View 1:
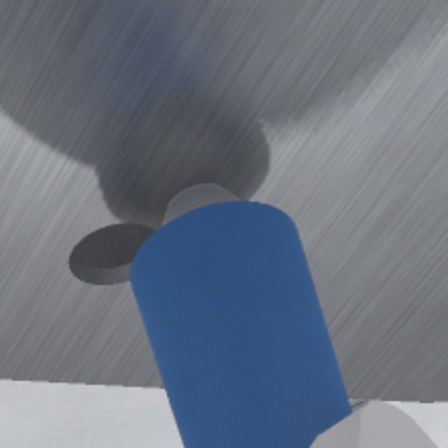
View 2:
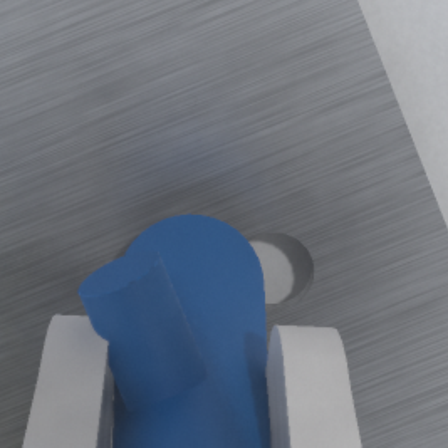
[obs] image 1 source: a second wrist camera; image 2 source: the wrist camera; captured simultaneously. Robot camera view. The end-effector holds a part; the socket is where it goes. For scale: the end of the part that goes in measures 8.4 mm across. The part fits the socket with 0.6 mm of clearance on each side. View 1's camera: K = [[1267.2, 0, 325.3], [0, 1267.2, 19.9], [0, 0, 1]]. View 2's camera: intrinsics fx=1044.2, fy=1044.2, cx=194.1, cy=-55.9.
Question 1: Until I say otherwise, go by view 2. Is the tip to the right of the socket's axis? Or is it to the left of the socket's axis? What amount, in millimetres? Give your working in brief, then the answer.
Tip at (190, 264), socket at (274, 271)
Gap along the axis ≈ 0.5 mm
Pushed straight in, it lands at (190, 262)
Its miss has a component of 82.2 px left
Scale that way ≈ 8.4 px/mm
Offset = 82.2 / 8.4 = 9.8 mm
Final answer: 9.8 mm left
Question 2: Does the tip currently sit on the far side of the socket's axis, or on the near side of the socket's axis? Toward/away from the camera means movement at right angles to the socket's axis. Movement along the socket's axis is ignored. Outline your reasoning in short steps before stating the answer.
View 2: tip at (190, 264), socket at (274, 271)
View 1: tip at (198, 205), socket at (116, 254)
Let g be the gap along the axis, d the offset away from view 2's camera, and s the offset to the right in view 2
s ≈ -9.8 mm
In view 2 it looks -2.8 mm out along the axis: 0.36 g + 0.93 d + 0.1 s = -2.8
In view 1 it looks -2.5 mm out along the axis: 0.79 g - 0.46 d + 0.4 s = -2.5
Solving: g = 0.5 mm, d = -2.2 mm
Final answer: Near side
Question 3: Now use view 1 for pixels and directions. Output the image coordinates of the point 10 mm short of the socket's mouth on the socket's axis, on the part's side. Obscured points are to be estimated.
(136, 336)
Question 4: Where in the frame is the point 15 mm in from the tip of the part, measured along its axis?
(237, 329)
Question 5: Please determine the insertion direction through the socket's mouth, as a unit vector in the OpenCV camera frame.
[-0.31, -0.65, 0.70]
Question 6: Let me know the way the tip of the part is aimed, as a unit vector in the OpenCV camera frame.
[-0.31, -0.65, 0.70]
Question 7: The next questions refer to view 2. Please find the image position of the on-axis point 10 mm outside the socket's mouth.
(281, 305)
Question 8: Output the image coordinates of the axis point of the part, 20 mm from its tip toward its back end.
(191, 337)
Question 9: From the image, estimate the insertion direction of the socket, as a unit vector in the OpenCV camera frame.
[-0.01, -0.06, 1.00]
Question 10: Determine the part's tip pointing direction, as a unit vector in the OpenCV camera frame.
[-0.01, -0.06, 1.00]
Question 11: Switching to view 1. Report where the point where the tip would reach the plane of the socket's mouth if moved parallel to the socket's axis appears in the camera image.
(197, 201)
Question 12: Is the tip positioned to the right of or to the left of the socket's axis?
Right
